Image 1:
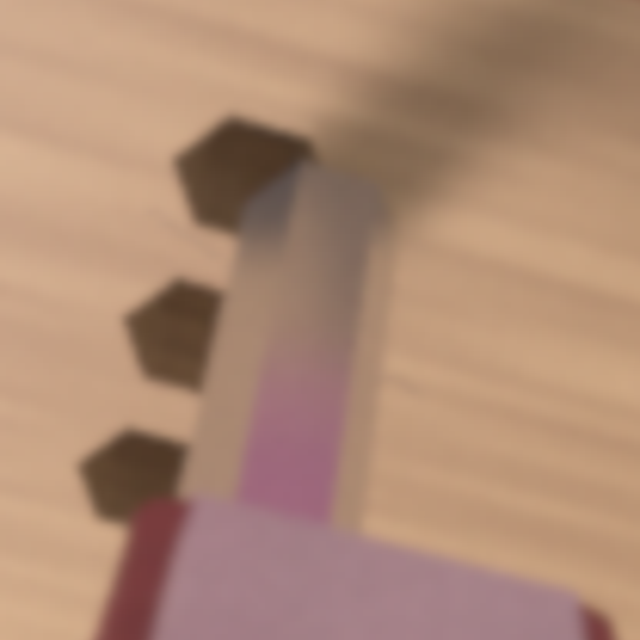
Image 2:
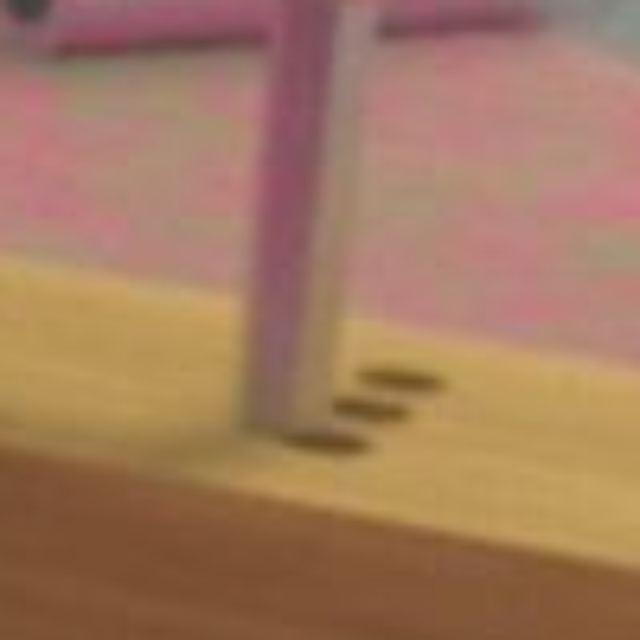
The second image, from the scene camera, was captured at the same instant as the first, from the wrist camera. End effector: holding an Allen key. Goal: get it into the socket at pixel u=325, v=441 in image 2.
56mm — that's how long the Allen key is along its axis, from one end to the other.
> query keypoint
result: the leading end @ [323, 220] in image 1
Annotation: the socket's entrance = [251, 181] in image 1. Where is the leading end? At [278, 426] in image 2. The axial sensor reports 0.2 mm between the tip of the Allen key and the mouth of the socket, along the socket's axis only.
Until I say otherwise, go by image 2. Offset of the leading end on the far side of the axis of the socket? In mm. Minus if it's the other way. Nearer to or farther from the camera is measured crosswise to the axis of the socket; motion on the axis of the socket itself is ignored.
1.9

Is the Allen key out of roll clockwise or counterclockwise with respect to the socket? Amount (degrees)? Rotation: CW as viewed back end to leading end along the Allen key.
counterclockwise, 1 deg

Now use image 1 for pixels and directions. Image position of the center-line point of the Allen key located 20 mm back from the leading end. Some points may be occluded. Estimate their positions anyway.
[274, 492]

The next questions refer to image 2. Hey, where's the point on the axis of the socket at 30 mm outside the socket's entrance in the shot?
[372, 48]

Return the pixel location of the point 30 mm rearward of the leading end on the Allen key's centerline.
[321, 36]

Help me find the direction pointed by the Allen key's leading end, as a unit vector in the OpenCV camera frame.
[-0.07, 0.96, 0.27]

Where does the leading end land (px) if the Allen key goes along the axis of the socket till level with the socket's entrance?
[277, 429]

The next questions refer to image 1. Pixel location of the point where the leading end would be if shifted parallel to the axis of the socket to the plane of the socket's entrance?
[323, 218]

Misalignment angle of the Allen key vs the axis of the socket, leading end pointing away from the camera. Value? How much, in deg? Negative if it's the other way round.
1
